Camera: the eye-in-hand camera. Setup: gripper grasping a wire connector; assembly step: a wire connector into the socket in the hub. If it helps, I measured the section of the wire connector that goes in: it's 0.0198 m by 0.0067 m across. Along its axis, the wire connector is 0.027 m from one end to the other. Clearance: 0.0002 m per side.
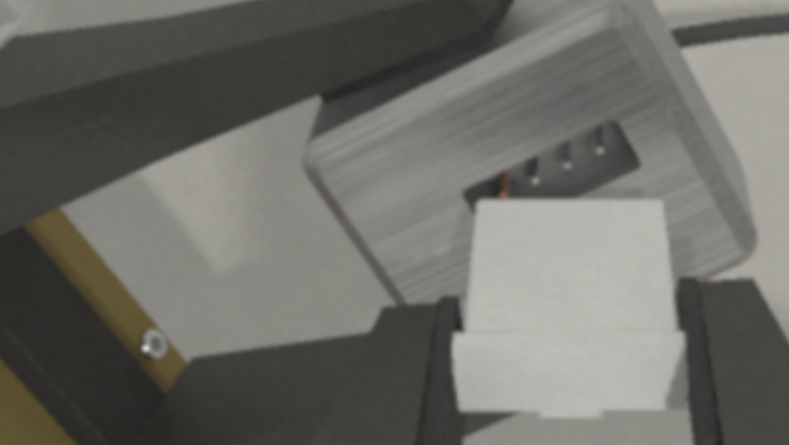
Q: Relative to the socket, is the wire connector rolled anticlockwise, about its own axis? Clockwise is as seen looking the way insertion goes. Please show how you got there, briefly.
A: Across its leading end, its midline runs from [477, 225] to [662, 225]
Matched to the socket, that would run from [489, 263] to [652, 187]
So it's rolled about 28° clockwise
Final answer: No
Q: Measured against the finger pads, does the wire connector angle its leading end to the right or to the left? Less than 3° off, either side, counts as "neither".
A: neither
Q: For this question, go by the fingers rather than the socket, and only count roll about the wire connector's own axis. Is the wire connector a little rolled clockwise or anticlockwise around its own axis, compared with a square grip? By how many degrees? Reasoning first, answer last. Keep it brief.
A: Across its leading end, its midline runs from [477, 225] to [662, 225]
Square in the fingers, that would run from [477, 233] to [662, 218]
So it's rolled about 5° clockwise
Final answer: 5° clockwise
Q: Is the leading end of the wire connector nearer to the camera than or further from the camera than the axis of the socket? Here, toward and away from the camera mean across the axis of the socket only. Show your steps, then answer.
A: Leading end at [570, 225], socket at [551, 179]
Gap along the axis ≈ 12.5 mm
Pushed straight in, it lands at [570, 170]
Its miss has a component of 9.2 px nearer to the camera
Scale that way ≈ 7.68 px/mm
Offset = 9.2 / 7.68 = 1.2 mm
Final answer: Nearer
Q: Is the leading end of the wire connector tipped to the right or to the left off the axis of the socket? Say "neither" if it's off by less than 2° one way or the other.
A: neither
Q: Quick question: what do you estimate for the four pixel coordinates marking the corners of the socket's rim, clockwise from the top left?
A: [459, 191], [615, 117], [644, 167], [489, 238]
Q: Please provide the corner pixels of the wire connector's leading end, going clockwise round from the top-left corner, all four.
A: [476, 198], [663, 198], [661, 252], [478, 252]
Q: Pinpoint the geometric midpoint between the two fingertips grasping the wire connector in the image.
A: [572, 325]
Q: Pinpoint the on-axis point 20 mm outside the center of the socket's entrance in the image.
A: [549, 272]
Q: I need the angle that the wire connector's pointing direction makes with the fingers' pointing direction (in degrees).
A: 0
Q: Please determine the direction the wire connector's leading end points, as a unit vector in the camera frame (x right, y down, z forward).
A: [-0.03, -0.44, 0.90]
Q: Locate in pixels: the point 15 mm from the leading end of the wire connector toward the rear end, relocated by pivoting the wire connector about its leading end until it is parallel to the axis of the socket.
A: [569, 303]
